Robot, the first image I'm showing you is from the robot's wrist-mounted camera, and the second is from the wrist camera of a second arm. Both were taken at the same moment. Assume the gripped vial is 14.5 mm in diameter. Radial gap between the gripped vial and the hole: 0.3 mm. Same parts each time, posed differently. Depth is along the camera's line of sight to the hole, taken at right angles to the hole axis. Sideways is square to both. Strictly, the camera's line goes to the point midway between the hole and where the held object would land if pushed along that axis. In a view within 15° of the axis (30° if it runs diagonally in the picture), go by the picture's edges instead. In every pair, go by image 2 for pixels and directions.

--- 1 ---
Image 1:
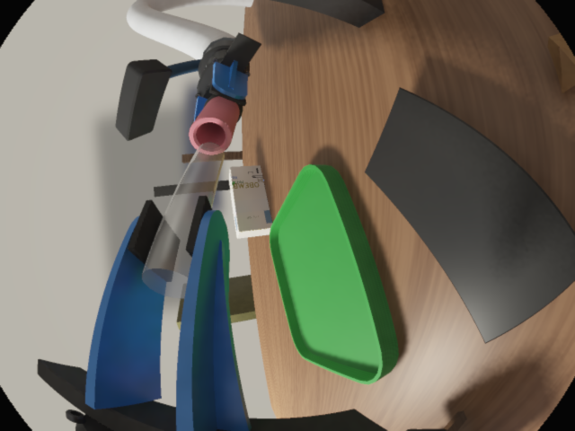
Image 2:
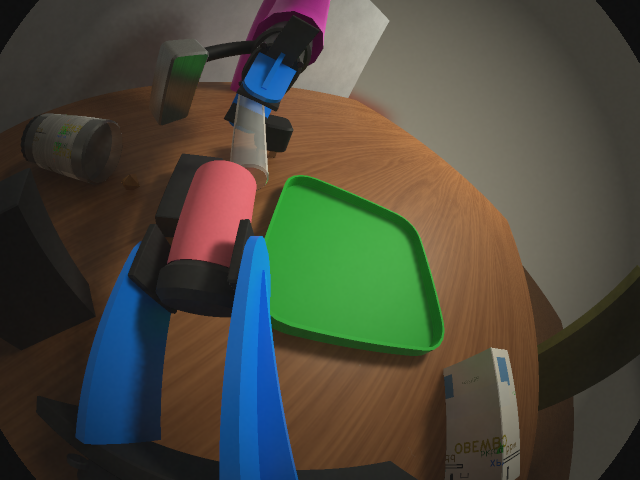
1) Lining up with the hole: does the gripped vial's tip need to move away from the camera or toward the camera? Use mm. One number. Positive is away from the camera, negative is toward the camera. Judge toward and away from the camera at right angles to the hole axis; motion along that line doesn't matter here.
-0.8
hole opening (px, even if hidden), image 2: (225, 183)

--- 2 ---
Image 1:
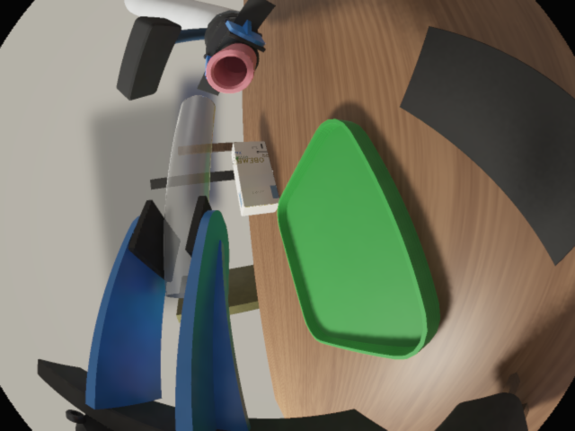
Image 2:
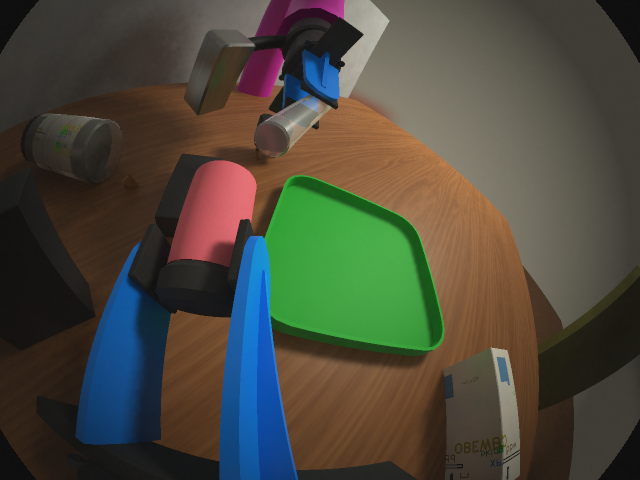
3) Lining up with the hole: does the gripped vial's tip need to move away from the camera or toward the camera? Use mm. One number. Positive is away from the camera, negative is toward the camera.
9.8
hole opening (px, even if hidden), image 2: (225, 183)
